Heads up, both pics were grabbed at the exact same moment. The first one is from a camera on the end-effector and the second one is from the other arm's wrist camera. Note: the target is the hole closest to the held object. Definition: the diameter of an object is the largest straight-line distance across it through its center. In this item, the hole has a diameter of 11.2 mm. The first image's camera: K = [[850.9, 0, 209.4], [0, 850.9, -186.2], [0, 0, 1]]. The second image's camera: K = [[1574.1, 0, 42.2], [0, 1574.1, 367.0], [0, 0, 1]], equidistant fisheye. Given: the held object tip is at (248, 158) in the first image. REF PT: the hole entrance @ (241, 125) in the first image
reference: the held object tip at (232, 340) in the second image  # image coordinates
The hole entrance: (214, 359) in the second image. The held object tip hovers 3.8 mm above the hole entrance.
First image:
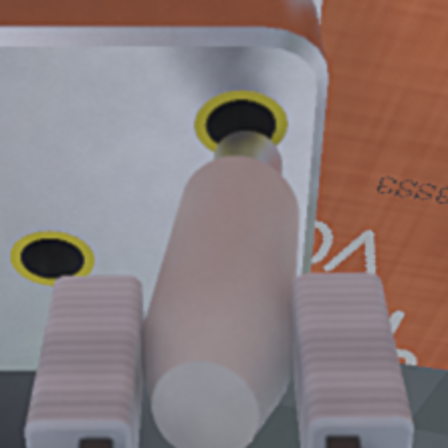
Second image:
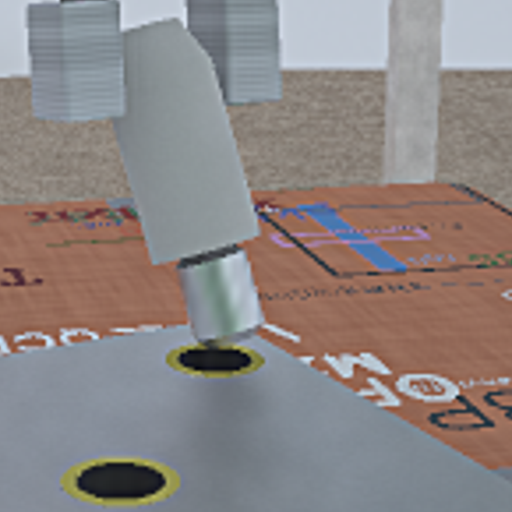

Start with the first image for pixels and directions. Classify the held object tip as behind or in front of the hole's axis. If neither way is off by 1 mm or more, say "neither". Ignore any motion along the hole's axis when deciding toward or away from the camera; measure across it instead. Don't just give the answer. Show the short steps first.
The first image: tip at (248, 158), hole at (241, 125)
The second image: tip at (232, 340), hole at (214, 359)
Let g be the gap along the axis, d the offset away from the first image's camera, and s the offset to the right in the first image
s ≈ 0.9 mm
In the first image it looks 4.9 mm out along the axis: 0.73 g + 0.68 d = 4.9
In the second image it looks 2.9 mm out along the axis: 0.94 g - 0.29 d + 0.19 s = 2.9
Solving: g = 3.9 mm, d = 3.1 mm
=> Behind

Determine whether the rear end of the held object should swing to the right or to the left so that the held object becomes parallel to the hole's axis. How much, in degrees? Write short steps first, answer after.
Tip at (248, 158)
30 mm back along its center line: (225, 291)
If it were straight, that would be at (259, 358)
The difference has a component of 30.2 px to the left
At about 8.28 px/mm, that's 30.2 / 8.28 = 3.6 mm
Its rear end leans asin(3.6 / 30) = 7° that way, so its tip points to the right
=> 7° right

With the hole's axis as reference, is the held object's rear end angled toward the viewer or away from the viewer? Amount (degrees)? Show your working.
If it were straight, the held object would be seen about 49° from end-on
It's seen about 30° from end-on
Its rear end leans 49 - 30 = 19° toward the viewer, so its tip points away from the viewer
=> 19° toward

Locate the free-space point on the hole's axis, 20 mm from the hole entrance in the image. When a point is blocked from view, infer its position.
(246, 240)

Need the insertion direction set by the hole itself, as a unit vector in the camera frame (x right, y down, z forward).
[0.00, -0.46, 0.89]

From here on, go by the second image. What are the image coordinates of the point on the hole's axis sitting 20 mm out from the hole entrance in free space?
(217, 229)

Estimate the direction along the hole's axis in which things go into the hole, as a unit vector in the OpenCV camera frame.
[0.01, 0.94, 0.35]

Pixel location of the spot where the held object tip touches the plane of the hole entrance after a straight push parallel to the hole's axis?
(231, 365)

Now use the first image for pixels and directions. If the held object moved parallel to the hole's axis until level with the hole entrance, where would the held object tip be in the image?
(247, 139)

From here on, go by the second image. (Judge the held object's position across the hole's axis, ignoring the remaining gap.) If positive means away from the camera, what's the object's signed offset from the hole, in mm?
-2.0 mm

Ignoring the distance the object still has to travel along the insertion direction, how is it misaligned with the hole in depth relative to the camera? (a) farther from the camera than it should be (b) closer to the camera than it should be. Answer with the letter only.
b
